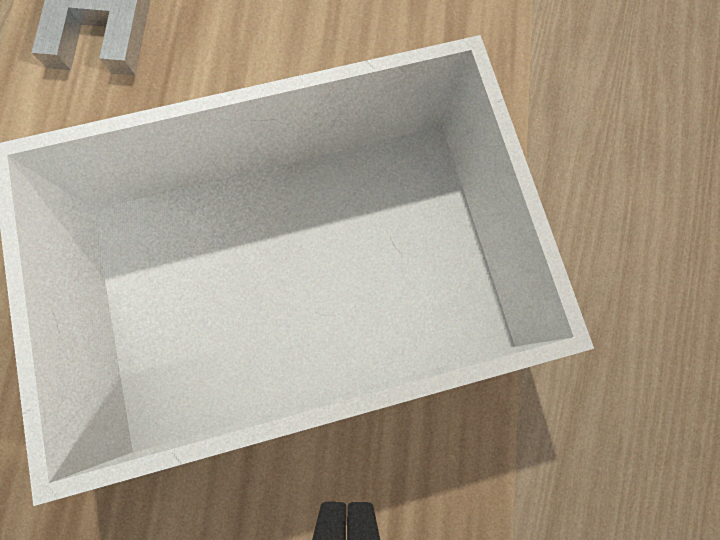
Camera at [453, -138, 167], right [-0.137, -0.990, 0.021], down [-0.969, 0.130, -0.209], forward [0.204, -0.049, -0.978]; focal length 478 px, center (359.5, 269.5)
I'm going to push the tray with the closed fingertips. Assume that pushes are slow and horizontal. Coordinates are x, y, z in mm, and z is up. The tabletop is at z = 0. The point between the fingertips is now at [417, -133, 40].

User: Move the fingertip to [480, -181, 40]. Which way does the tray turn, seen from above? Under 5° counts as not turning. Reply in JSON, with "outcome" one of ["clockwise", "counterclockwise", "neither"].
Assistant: {"outcome": "counterclockwise"}

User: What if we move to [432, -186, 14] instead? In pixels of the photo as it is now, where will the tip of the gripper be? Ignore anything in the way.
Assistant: [511, 416]

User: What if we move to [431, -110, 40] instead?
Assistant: [250, 474]

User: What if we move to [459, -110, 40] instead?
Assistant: [237, 362]
